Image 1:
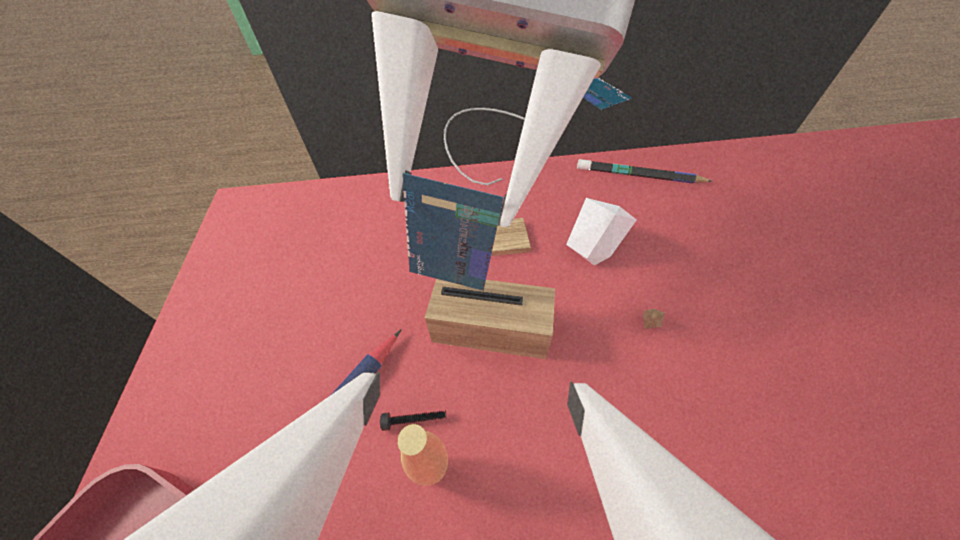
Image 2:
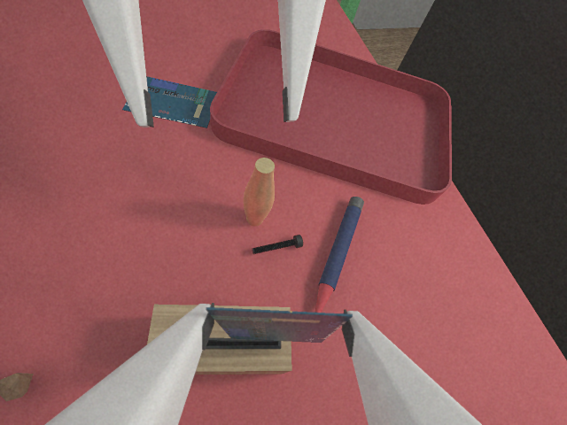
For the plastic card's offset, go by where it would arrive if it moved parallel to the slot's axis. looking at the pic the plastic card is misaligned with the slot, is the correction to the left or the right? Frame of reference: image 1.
to the right
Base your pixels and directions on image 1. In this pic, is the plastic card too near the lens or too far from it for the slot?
Too far
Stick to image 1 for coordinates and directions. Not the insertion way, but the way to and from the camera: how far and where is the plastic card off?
6.3 mm too far from the camera
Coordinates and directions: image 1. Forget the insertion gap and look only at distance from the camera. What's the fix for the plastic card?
Move it toward the camera.
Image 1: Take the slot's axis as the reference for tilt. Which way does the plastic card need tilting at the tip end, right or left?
Right
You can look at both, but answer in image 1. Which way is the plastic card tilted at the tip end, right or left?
Left
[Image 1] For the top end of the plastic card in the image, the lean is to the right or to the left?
right
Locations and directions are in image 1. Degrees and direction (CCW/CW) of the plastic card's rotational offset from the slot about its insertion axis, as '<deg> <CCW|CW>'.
3 CW
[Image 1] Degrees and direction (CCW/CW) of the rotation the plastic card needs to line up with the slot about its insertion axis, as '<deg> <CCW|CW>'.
3 CCW
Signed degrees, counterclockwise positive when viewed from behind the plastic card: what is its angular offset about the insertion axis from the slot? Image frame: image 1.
-3
